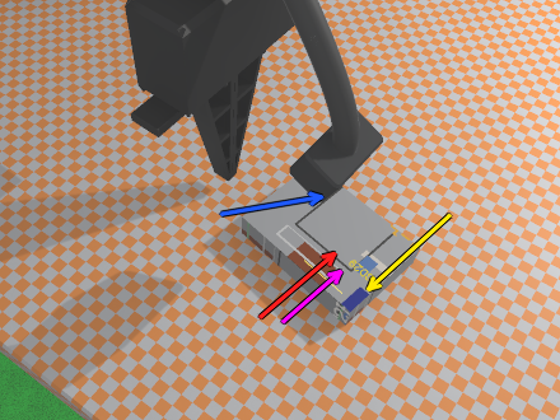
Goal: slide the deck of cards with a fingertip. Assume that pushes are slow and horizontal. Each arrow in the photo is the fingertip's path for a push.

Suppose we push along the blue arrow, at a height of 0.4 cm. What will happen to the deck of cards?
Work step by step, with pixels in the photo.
The push goes from (222, 213) to (320, 197).
In the photo, it goes mostly right.
The center of mass is at (328, 239). Projected to the push's height, it's at (327, 244).
The push's line passes above the center of mass.
Pushing right, above the center of mass, turns it clockwise.
Answer: It slides, and turns clockwise by about 20° (seen from above).
